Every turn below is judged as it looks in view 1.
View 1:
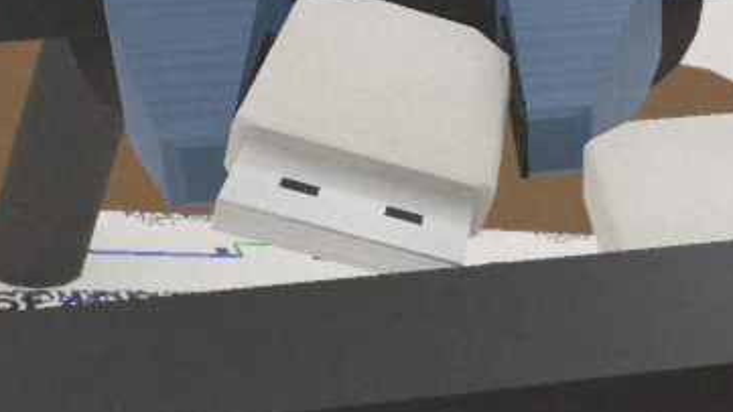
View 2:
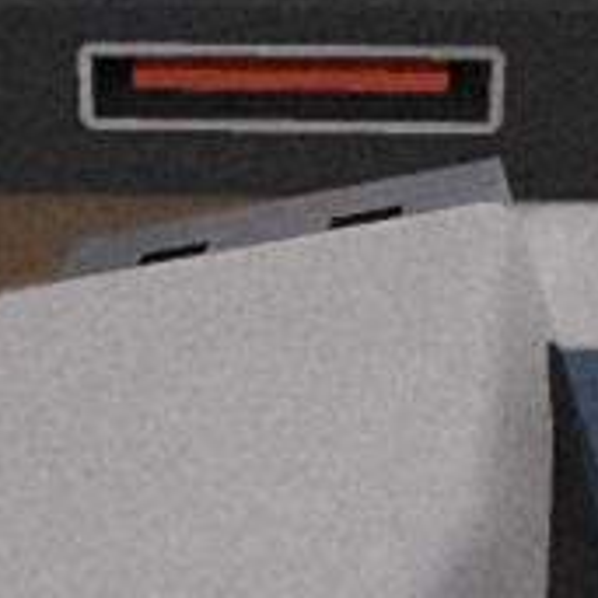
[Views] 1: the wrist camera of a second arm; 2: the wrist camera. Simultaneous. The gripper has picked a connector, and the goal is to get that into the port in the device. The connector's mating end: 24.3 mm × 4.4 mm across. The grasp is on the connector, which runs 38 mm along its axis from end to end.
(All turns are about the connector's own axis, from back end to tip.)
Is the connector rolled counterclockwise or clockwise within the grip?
clockwise
